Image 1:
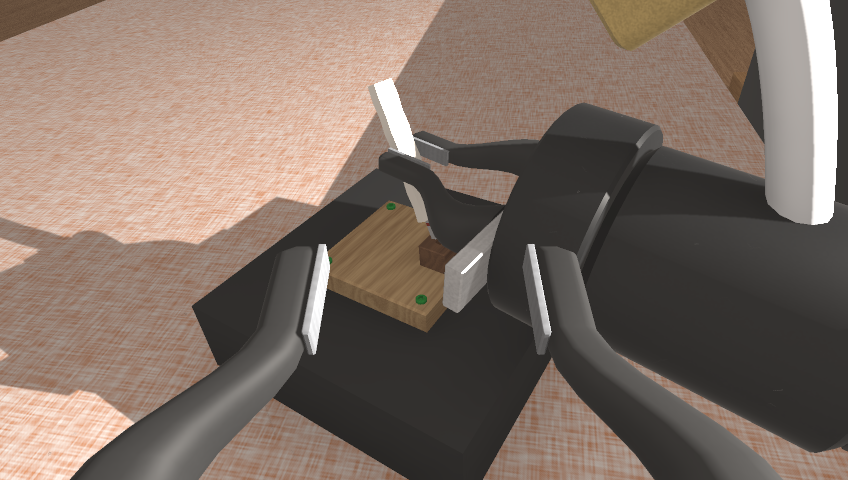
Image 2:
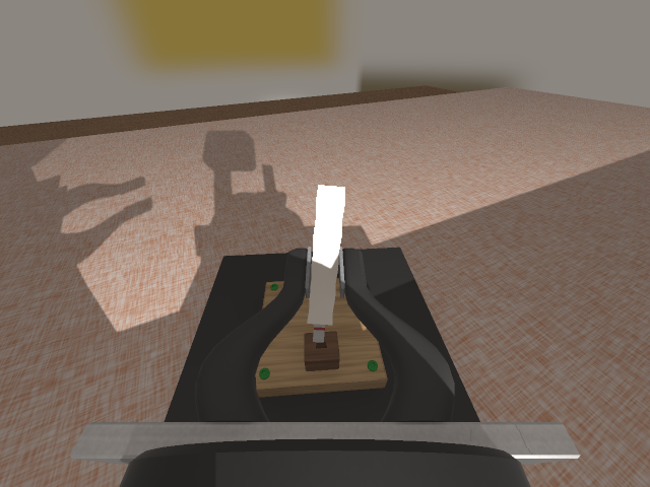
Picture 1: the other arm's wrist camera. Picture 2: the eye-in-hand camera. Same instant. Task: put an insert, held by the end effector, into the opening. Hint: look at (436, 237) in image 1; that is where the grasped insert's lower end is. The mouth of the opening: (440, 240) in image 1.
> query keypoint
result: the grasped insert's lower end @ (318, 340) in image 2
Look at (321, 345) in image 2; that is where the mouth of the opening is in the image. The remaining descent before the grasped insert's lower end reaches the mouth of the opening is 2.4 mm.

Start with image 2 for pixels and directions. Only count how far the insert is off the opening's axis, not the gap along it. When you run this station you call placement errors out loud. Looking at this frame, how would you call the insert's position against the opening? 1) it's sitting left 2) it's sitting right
1
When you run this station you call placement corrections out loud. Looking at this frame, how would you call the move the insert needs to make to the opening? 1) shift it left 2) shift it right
2
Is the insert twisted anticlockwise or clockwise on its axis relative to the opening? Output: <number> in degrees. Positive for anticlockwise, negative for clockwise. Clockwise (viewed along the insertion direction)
-4
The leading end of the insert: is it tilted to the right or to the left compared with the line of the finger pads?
Left
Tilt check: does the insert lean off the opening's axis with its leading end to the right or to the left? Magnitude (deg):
Left, 6°
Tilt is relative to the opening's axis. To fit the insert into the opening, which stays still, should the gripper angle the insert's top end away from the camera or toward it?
Angle the top end 25 degrees toward the camera.
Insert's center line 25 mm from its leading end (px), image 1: (415, 180)
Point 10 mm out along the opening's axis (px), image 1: (439, 221)
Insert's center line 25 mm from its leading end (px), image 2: (322, 286)
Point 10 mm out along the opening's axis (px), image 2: (320, 332)
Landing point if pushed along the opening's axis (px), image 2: (318, 343)
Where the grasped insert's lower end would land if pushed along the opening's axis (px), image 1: (437, 241)
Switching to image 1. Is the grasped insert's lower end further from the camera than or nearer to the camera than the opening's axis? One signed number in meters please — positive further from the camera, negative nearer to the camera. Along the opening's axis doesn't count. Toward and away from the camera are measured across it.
-0.0006
